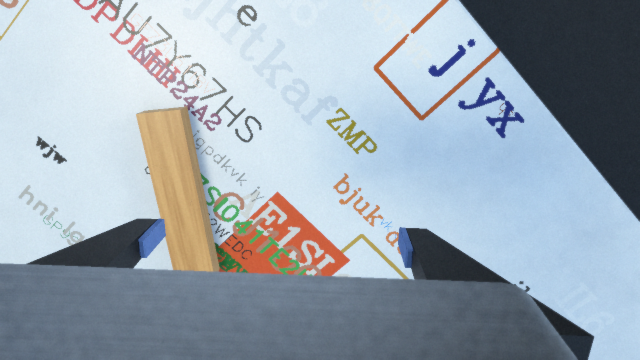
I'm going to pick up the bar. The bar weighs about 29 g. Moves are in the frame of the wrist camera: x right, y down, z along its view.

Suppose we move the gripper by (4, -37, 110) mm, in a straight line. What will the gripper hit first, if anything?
Nothing
